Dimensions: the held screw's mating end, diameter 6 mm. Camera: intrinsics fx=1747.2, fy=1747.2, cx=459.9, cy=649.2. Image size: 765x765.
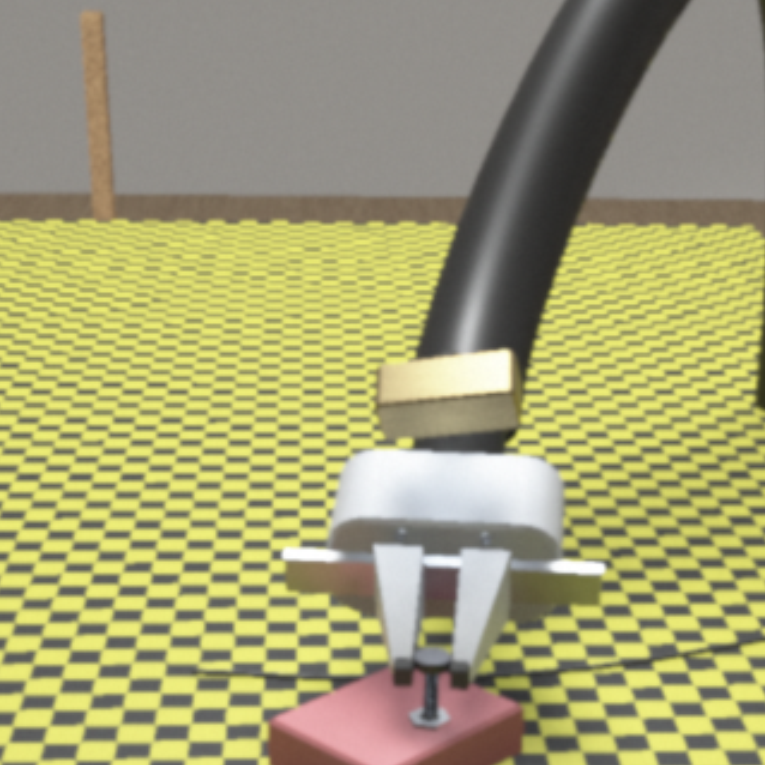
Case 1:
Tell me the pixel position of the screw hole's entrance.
[429, 716]
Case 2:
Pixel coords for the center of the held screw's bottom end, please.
[430, 713]
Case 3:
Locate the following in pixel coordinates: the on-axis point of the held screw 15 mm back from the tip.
[431, 678]
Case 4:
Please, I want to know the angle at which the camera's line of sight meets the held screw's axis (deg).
60
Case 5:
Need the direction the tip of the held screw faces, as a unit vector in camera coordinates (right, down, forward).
[-0.04, 0.89, 0.46]
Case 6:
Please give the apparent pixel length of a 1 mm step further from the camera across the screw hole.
1.2
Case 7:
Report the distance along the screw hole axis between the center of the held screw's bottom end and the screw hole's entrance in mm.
0.2 mm
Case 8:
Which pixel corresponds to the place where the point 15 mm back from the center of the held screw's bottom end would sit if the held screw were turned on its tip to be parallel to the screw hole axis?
[431, 678]
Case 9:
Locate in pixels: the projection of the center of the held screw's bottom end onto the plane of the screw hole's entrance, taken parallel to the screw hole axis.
[430, 713]
